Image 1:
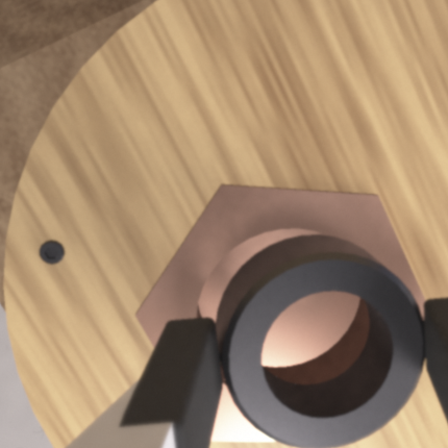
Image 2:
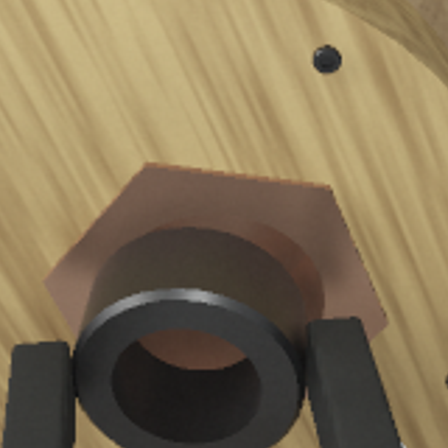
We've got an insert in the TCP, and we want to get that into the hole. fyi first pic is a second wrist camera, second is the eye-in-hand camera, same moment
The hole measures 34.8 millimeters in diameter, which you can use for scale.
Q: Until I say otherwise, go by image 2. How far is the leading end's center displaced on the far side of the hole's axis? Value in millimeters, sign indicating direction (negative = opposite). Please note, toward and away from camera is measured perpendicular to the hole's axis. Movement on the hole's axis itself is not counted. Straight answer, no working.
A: -0.3
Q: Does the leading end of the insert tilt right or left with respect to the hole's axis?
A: Right
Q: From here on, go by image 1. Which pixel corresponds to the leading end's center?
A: (310, 327)
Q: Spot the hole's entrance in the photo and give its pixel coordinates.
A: (291, 321)
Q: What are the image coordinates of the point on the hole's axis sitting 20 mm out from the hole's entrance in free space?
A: (304, 358)
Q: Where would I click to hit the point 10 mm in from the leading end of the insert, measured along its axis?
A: (322, 345)
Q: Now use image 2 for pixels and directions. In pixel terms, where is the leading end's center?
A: (196, 316)
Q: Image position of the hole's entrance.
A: (216, 303)
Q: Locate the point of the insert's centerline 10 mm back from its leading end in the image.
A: (190, 361)
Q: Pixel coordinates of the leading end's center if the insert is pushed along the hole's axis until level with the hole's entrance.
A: (197, 301)
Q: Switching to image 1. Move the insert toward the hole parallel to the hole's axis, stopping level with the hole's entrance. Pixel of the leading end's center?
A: (308, 321)
